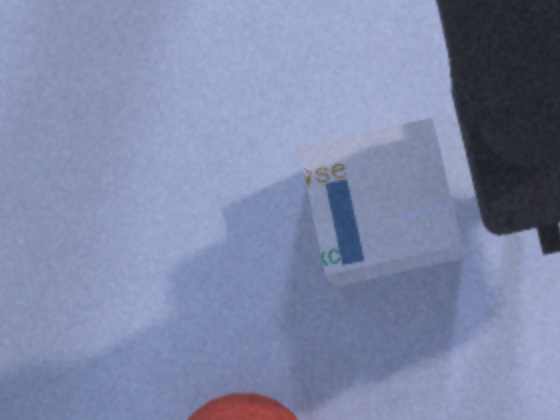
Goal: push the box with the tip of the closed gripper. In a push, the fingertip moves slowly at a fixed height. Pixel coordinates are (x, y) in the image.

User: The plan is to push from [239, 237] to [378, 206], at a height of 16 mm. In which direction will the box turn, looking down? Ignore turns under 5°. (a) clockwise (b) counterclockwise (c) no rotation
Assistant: c
